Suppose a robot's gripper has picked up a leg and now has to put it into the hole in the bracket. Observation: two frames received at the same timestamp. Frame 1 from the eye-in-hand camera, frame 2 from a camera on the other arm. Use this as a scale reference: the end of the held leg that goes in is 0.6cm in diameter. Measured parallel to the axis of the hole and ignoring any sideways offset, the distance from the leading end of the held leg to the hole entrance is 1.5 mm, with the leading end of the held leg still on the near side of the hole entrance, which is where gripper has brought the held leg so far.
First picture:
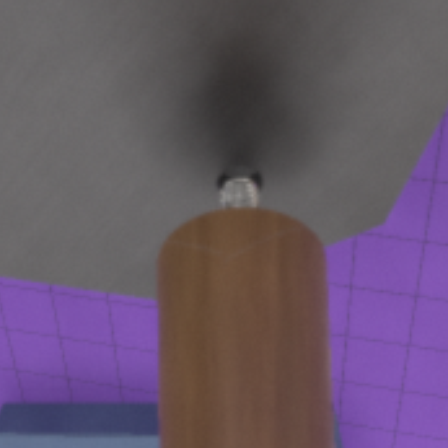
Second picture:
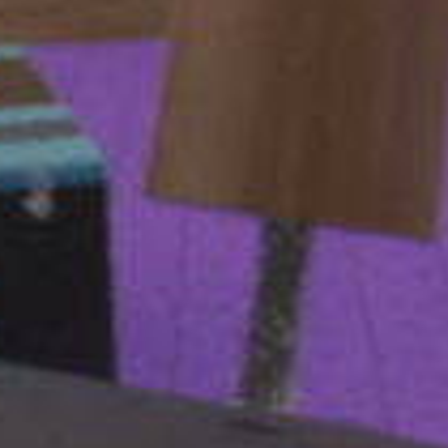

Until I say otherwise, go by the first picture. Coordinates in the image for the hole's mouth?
[239, 183]
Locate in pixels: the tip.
[240, 190]
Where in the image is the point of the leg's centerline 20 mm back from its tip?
[242, 286]
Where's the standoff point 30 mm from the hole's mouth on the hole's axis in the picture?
[243, 330]
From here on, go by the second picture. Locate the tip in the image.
[261, 409]
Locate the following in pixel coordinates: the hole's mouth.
[258, 427]
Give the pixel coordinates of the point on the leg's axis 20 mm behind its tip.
[293, 178]
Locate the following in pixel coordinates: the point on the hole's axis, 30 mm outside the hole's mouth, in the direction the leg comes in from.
[307, 82]
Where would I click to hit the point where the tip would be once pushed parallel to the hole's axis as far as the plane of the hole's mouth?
[258, 427]
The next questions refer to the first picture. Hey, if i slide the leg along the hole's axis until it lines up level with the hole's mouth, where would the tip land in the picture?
[239, 183]
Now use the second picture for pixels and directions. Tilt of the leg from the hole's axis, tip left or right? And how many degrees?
0 deg
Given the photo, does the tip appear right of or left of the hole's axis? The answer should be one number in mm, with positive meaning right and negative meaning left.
0
